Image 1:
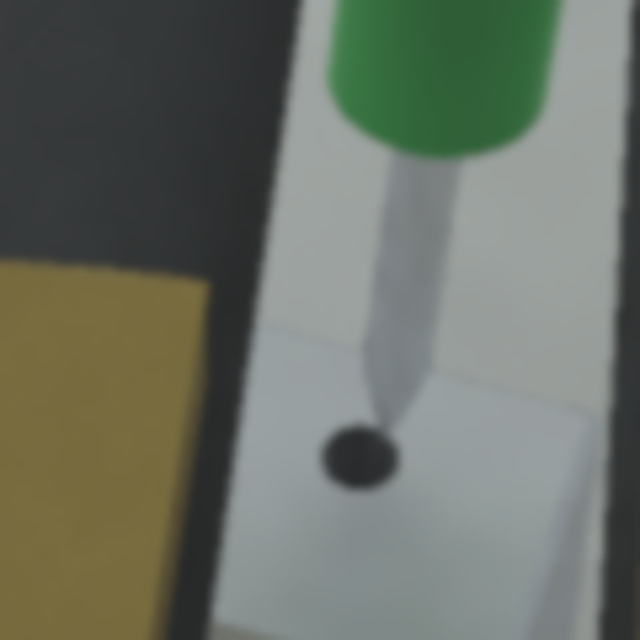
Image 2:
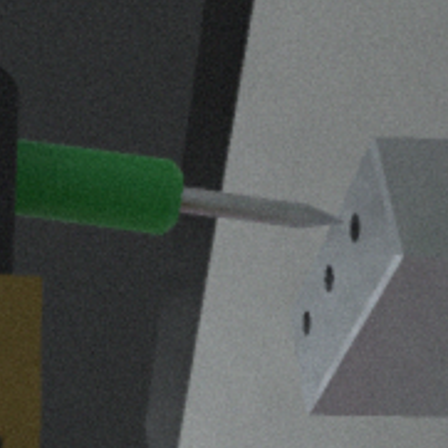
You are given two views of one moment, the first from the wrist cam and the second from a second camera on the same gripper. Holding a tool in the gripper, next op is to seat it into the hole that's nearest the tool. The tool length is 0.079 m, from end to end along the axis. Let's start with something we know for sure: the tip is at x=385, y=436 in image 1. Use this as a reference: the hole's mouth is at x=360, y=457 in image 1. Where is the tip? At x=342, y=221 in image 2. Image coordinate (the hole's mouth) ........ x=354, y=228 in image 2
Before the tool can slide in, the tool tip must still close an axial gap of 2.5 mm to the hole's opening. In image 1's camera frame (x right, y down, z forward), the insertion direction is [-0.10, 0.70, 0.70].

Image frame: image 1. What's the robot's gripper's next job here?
Tilt the tool's rear end 3° left and 7° to the near side, pivoting on its tip. Shift the tool 1 mm left. Then slide it straight in.
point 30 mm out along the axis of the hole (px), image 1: x=377, y=138
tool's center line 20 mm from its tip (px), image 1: x=420, y=199
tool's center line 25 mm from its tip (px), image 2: x=191, y=200
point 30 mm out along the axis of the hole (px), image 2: x=174, y=224
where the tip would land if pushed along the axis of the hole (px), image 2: x=357, y=221
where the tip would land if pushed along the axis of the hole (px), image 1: x=384, y=460

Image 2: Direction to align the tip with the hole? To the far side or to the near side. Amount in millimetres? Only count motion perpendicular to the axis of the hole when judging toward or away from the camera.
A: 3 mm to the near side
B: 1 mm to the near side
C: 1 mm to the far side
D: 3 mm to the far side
C

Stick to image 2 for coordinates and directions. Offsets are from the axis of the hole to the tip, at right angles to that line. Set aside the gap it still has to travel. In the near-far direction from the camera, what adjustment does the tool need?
Move it farther from the camera.
